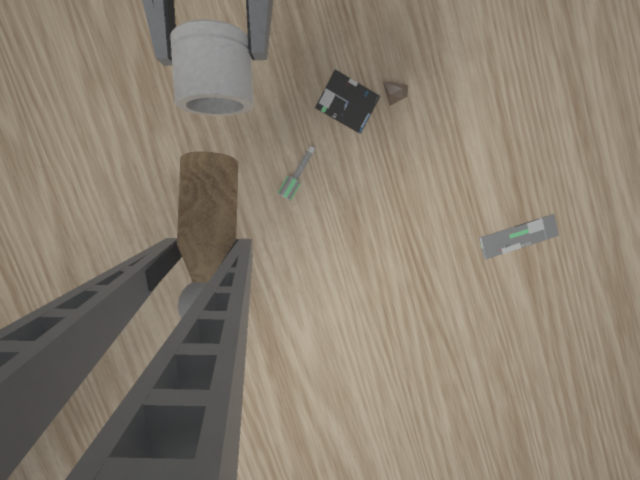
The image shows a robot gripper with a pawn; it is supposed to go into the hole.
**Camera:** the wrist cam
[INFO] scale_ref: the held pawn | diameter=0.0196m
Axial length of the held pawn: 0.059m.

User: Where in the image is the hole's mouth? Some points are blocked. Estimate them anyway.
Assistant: (215,106)
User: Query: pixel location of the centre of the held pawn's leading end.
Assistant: (210,159)
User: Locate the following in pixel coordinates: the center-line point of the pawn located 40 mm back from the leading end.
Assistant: (206,274)
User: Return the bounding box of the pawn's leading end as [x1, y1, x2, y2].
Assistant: [181, 151, 236, 166]
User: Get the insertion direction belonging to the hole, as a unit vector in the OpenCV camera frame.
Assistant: [-0.04, -1.00, -0.05]
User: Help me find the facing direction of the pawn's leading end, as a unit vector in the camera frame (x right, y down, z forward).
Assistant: [0.01, -1.00, 0.08]
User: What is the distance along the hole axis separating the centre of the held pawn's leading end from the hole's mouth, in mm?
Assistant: 19.2 mm
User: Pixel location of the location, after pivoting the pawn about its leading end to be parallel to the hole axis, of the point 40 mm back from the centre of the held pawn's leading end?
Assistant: (216,272)
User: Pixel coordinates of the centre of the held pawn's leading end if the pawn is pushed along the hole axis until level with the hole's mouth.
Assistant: (206,103)
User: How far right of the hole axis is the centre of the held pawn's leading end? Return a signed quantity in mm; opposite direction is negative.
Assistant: -2.9
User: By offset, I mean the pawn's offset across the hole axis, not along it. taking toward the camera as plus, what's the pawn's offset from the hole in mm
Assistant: +3.0 mm
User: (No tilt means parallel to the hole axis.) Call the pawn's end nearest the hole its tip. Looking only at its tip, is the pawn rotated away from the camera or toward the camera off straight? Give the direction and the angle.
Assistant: Away from the camera, 7°
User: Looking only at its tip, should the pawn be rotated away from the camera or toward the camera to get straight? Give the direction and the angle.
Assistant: Toward the camera, 7°
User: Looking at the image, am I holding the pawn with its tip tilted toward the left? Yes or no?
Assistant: No
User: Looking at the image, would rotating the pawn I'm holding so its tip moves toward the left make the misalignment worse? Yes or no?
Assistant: No
